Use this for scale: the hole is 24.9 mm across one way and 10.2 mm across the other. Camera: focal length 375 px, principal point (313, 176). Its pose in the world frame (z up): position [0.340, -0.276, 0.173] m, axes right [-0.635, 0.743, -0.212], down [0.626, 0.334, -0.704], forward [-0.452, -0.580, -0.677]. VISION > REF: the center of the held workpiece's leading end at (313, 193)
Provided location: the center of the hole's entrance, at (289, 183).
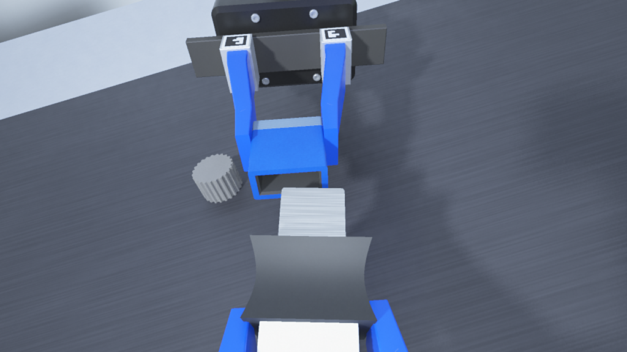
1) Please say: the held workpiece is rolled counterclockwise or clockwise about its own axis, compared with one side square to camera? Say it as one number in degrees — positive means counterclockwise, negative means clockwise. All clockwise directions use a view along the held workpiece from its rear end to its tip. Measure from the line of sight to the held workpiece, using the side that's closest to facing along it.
+1
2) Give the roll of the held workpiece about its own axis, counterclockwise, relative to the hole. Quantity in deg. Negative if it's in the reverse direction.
-2
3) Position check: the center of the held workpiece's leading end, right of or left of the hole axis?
right
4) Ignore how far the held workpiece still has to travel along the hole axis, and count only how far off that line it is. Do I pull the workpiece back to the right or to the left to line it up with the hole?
left
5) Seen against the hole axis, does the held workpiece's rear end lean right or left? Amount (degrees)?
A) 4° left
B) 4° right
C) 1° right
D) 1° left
A
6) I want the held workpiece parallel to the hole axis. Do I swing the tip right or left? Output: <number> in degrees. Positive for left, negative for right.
+4
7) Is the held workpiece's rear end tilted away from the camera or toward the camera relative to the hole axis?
away
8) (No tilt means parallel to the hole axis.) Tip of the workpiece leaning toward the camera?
Yes
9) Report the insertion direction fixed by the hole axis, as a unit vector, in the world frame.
[-0.73, -0.68, 0.04]
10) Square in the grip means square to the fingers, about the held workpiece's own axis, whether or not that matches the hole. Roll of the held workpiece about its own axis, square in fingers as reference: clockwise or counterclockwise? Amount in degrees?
counterclockwise, 1°
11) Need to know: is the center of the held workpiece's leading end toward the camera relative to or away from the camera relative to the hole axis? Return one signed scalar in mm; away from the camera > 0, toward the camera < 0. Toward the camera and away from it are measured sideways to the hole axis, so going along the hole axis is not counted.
-3.1
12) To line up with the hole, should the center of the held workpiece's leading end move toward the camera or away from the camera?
away
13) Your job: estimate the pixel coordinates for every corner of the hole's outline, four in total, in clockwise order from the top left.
(257, 177), (318, 172), (319, 189), (261, 193)
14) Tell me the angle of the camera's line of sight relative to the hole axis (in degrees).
47°
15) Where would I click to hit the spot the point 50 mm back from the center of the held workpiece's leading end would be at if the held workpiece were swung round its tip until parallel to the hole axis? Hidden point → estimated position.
(321, 317)
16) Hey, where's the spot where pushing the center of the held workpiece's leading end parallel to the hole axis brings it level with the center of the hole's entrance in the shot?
(312, 177)
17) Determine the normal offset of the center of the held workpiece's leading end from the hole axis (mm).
9.9 mm
